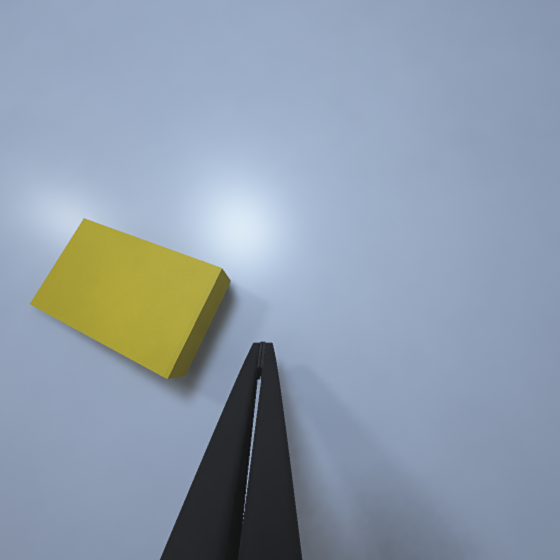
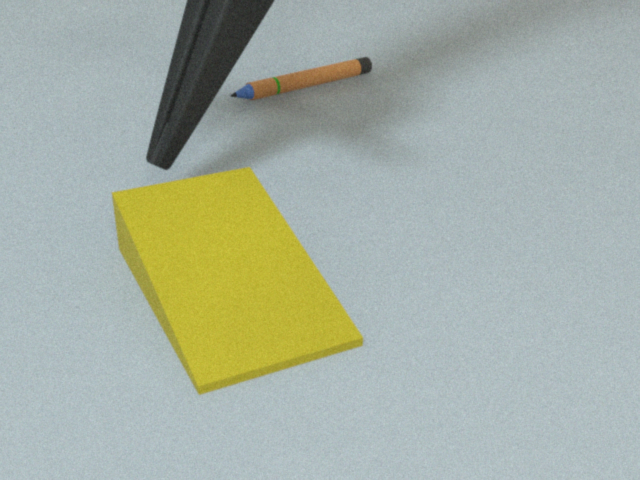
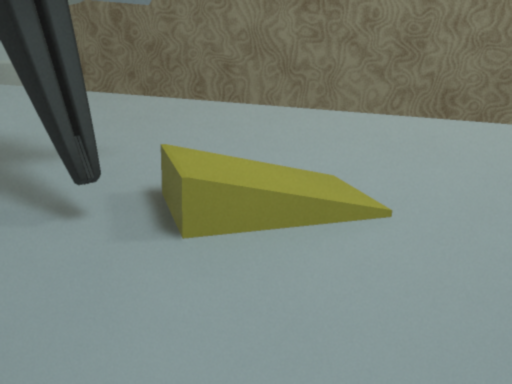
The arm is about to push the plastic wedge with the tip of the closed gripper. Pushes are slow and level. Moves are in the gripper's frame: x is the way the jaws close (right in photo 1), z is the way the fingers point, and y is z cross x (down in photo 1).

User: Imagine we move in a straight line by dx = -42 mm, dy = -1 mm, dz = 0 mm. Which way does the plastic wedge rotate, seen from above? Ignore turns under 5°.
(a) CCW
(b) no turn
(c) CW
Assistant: c

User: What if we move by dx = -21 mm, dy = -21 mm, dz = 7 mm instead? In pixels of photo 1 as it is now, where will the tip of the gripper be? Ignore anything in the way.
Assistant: (212, 296)
